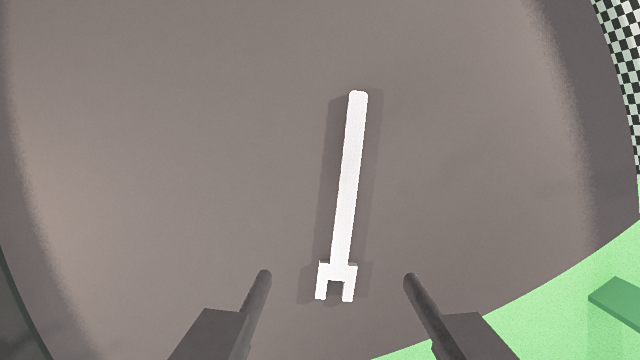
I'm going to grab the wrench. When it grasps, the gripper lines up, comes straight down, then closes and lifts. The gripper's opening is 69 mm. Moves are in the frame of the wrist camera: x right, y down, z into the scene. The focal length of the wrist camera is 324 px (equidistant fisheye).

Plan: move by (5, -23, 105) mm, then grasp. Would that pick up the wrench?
Yes

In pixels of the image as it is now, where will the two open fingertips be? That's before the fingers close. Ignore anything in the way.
(296, 214) and (378, 217)

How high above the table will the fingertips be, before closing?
5 mm

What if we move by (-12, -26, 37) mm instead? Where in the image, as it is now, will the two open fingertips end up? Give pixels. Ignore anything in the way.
(260, 221) and (371, 225)

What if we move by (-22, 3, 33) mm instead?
(245, 266) and (354, 271)

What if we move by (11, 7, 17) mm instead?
(295, 281) and (412, 283)

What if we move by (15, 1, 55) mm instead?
(305, 257) and (404, 259)

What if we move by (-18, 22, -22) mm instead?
(231, 333) and (374, 340)

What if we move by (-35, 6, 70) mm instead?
(239, 257) and (331, 261)

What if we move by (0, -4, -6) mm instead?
(270, 274) and (406, 277)
